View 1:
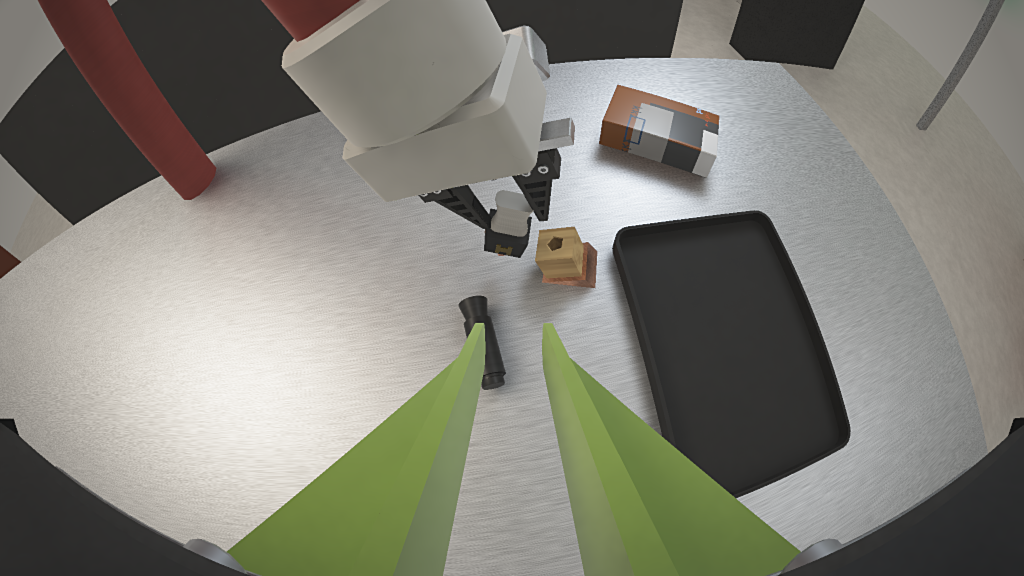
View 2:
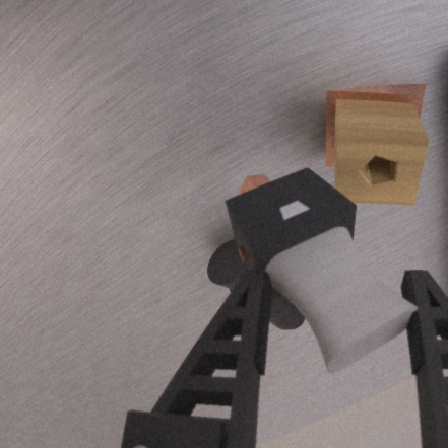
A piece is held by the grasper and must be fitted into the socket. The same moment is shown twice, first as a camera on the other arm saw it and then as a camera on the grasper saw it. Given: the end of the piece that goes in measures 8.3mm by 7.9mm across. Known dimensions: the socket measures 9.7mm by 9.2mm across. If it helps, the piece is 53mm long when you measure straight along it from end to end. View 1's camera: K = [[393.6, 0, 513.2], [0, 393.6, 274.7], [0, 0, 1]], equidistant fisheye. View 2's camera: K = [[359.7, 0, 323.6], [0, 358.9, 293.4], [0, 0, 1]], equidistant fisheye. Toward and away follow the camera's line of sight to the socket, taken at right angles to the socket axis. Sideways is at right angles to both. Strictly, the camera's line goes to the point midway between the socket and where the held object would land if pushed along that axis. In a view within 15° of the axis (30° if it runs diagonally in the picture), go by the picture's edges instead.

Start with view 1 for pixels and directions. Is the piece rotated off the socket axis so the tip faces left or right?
Left

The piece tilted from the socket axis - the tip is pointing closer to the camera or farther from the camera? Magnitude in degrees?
Farther, 21°

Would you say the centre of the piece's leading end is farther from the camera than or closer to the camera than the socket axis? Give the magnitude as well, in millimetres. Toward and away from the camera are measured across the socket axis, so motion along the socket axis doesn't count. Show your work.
View 1: tip at [501, 251], socket at [555, 243]
View 2: tip at [253, 185], socket at [379, 172]
Let g be the gap along the axis, d the offset away from view 1's camera, and s the offset to the right in view 1
s ≈ -29.1 mm
In view 1 it looks 11.9 mm out along the axis: 0.62 g + 0.78 d + 0.08 s = 11.9
In view 2 it looks -3.3 mm out along the axis: 0.59 g - 0.76 d - 0.28 s = -3.3
Solving: g = 2.0 mm, d = 16.6 mm
=> Farther, 16.6 mm
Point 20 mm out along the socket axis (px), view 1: [543, 223]
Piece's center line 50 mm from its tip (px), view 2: [365, 329]
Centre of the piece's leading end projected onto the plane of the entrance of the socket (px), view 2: [254, 181]
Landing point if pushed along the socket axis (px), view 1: [503, 252]
